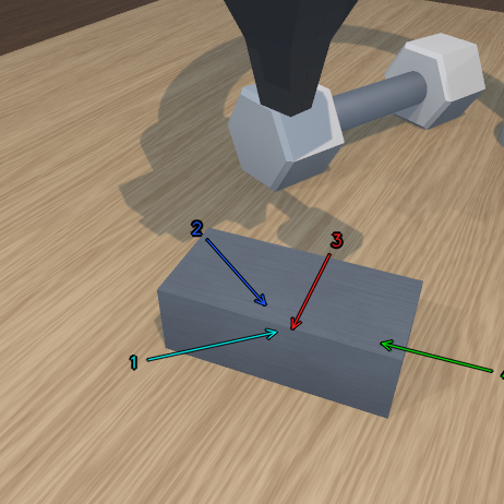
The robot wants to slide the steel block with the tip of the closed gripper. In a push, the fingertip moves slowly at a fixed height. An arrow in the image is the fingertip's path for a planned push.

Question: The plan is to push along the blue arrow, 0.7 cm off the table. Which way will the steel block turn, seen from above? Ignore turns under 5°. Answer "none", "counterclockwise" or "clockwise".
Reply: counterclockwise
